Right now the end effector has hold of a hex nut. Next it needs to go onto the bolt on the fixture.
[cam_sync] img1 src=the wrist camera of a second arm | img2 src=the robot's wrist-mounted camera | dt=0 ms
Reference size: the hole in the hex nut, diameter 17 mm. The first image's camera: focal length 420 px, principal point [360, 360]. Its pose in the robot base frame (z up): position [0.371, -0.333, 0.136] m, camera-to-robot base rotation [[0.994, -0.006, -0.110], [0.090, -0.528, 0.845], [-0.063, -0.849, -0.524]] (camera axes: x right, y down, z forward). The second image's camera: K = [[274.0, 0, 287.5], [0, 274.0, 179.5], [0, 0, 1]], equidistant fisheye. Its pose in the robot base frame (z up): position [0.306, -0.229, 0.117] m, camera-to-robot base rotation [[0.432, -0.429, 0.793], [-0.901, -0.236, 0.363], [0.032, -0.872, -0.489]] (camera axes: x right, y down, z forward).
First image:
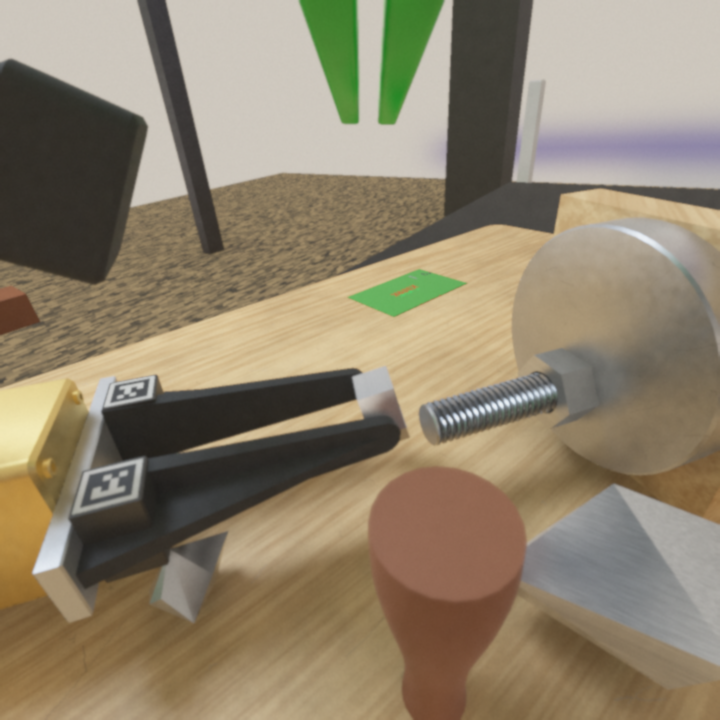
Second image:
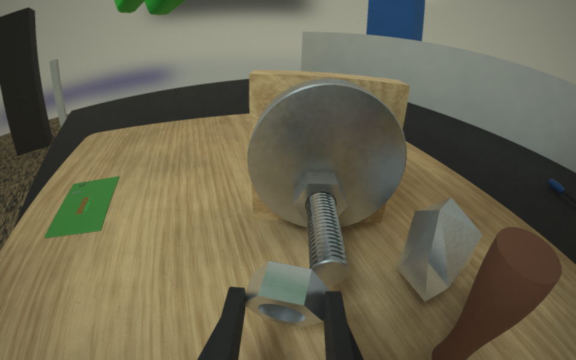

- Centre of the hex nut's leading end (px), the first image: [398, 401]
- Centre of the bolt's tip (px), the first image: [427, 425]
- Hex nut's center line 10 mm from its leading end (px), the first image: [373, 410]
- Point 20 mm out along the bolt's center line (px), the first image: [375, 440]
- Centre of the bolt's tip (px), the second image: [329, 274]
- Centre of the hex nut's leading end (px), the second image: [290, 280]
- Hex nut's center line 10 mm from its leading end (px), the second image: [283, 304]
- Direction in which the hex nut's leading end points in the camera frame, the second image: [0.23, -0.67, 0.71]
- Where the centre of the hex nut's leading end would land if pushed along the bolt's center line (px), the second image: [290, 271]
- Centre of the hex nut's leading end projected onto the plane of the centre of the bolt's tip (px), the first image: [409, 398]
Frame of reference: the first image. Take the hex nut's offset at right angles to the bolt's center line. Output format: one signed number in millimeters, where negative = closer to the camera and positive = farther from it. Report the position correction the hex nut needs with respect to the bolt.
-10.9
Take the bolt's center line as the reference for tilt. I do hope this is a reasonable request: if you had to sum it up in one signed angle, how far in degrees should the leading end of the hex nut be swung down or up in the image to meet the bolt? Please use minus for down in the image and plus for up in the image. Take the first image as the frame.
-3°
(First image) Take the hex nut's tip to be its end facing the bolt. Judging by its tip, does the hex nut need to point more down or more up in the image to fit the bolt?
down
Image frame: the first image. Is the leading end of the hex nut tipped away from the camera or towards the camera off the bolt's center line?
Towards
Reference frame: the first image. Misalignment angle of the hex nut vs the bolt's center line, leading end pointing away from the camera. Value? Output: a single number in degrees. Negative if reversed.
-18
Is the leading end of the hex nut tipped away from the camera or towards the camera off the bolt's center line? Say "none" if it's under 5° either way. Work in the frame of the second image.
Towards
